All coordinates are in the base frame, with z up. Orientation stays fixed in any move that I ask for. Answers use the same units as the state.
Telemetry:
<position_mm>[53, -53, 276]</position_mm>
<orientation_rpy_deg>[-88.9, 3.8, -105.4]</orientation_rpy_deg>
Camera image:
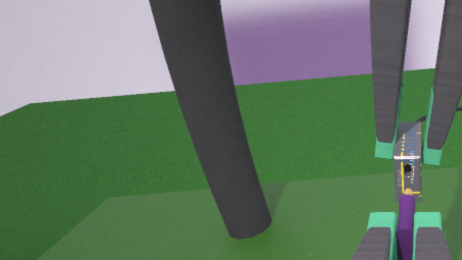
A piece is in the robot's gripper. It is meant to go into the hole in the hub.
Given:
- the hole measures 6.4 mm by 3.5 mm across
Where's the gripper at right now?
[53, -53, 276]

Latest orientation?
[-88.9, 3.8, -105.4]
